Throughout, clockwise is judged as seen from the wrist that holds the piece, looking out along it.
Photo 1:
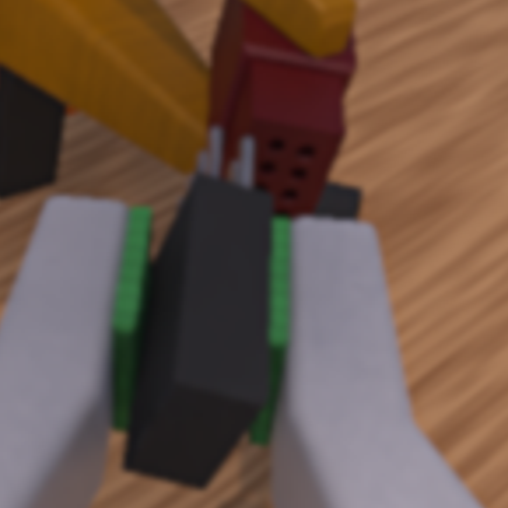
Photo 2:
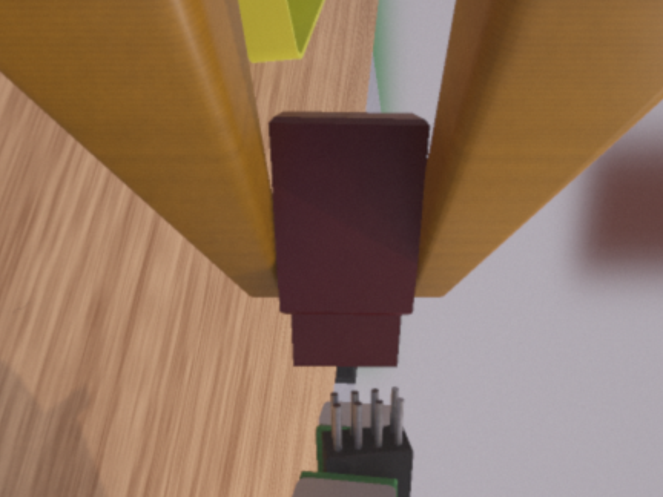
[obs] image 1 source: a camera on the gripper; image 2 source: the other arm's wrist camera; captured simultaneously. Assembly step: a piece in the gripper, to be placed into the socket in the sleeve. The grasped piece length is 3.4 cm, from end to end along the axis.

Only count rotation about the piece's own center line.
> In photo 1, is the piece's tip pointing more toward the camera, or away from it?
Away
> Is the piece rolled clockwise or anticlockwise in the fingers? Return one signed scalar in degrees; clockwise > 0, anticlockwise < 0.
+17
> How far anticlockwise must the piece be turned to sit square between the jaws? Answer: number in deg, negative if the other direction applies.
+17
